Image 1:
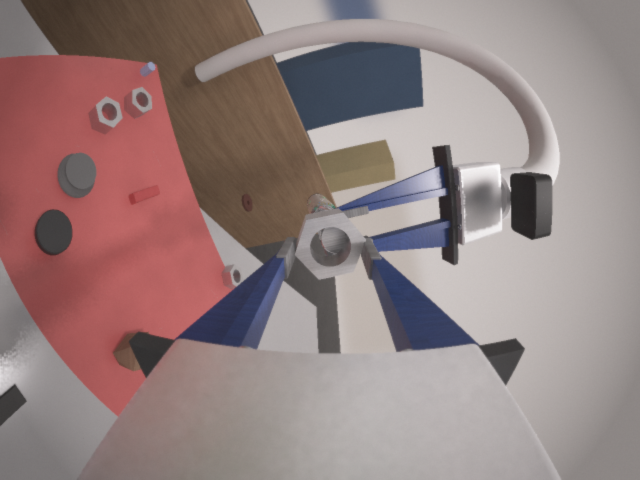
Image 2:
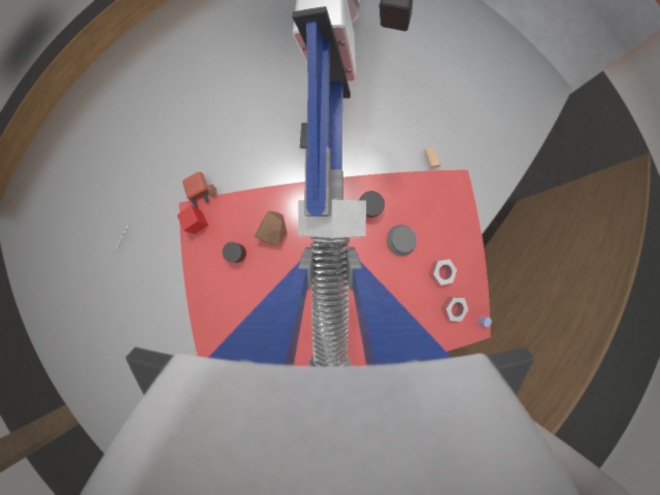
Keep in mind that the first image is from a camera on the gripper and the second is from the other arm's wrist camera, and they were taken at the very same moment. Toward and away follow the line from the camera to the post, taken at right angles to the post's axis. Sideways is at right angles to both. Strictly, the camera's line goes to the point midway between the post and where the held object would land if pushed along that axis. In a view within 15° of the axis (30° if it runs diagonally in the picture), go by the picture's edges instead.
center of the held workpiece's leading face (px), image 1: (327, 238)
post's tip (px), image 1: (337, 237)
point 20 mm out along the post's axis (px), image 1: (342, 246)
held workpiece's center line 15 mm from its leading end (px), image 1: (329, 244)
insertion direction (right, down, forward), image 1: [-0.08, -0.26, 0.96]
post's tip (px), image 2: (330, 236)
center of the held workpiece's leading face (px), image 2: (331, 234)
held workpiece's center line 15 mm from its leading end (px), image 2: (331, 209)
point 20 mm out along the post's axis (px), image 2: (330, 201)
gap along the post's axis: 0.5 mm
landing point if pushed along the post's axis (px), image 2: (331, 234)
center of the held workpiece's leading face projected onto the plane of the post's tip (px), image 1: (327, 238)
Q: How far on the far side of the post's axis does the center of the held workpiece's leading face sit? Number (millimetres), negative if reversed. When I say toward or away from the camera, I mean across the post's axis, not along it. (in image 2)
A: 6.9
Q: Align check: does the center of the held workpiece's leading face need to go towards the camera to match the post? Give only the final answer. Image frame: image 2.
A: yes
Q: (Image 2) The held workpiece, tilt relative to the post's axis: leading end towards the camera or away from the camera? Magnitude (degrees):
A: 1° towards
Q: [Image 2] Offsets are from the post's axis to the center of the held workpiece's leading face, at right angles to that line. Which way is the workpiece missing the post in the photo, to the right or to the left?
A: It's missing it to the right.
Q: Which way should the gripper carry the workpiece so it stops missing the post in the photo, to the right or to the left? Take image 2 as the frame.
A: It should carry it to the left.
